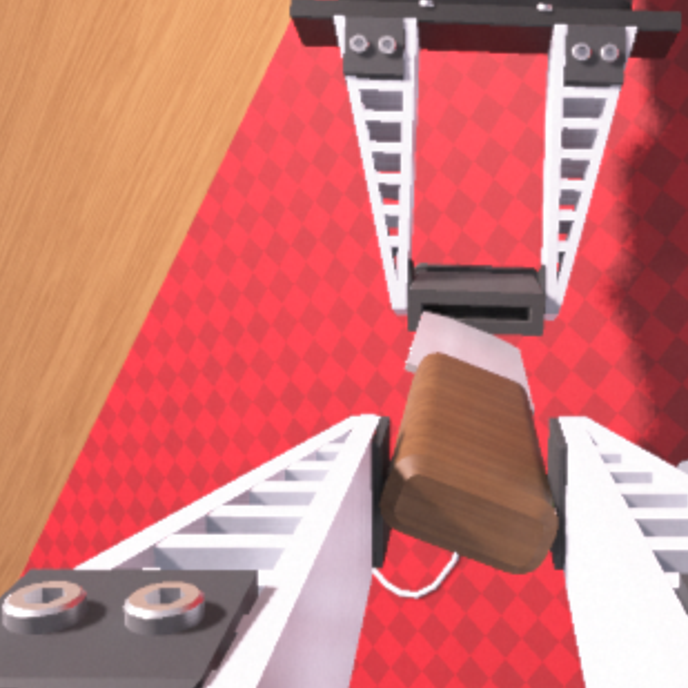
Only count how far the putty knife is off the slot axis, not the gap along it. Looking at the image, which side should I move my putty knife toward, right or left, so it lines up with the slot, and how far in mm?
Right, 1.6 mm
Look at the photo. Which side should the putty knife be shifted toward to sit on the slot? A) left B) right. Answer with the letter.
B
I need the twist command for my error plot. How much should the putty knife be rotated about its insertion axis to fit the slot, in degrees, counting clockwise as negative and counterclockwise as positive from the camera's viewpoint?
20°
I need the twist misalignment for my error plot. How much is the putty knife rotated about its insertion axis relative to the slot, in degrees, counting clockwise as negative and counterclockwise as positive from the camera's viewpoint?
-20°
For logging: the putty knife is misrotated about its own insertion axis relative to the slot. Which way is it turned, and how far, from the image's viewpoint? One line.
clockwise 20 degrees
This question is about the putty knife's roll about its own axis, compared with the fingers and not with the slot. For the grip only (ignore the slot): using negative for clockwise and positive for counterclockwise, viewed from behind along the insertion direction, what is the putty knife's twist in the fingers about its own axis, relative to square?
-21°
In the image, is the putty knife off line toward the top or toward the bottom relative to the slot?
Toward the bottom
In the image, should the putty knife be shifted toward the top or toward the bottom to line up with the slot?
Toward the top
